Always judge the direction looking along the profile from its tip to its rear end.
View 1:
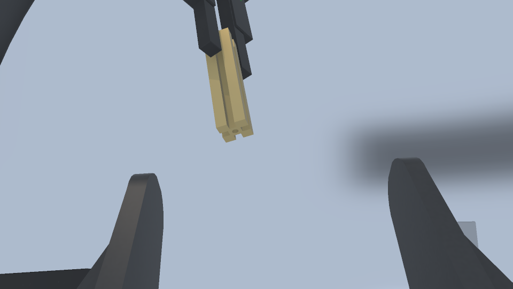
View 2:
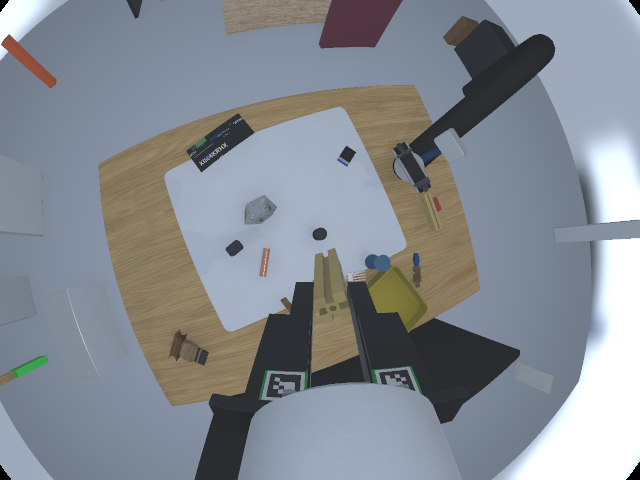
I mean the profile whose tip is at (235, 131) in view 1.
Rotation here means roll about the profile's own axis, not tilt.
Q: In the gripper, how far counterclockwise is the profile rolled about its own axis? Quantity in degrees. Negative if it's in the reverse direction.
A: -19.7

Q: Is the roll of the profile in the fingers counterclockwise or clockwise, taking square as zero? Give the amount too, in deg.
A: clockwise, 19.7°
